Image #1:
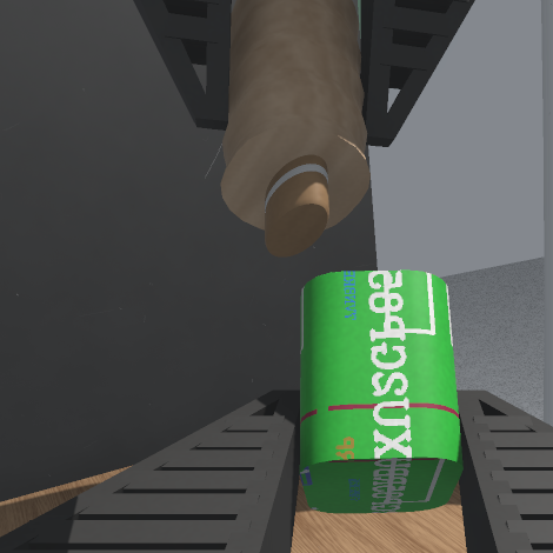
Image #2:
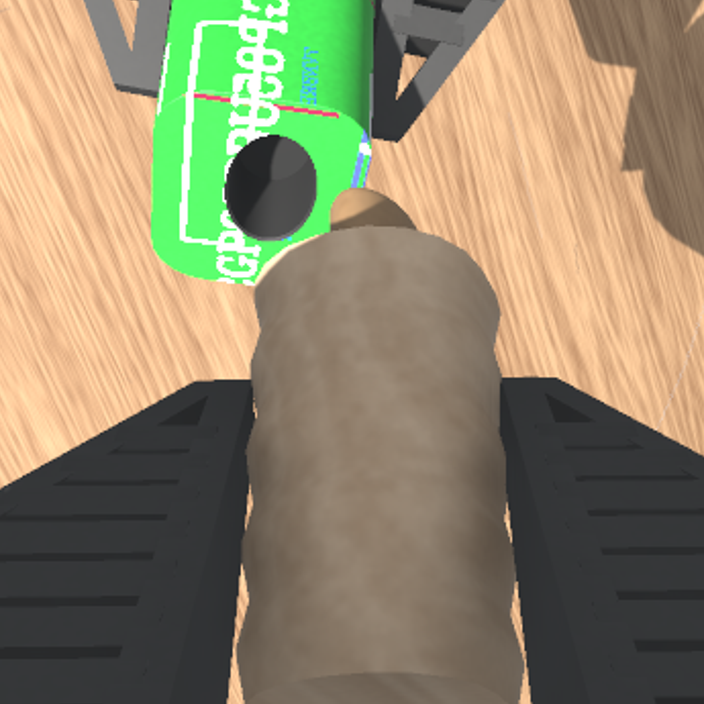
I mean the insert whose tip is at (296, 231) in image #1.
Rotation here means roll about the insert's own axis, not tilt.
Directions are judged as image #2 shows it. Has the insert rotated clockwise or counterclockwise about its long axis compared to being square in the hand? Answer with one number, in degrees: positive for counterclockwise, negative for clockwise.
+22
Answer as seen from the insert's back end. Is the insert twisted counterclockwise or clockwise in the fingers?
counterclockwise
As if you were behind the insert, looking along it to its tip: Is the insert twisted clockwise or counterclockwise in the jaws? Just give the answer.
counterclockwise
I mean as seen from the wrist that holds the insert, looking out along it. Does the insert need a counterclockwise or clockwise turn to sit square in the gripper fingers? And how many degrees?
22° clockwise
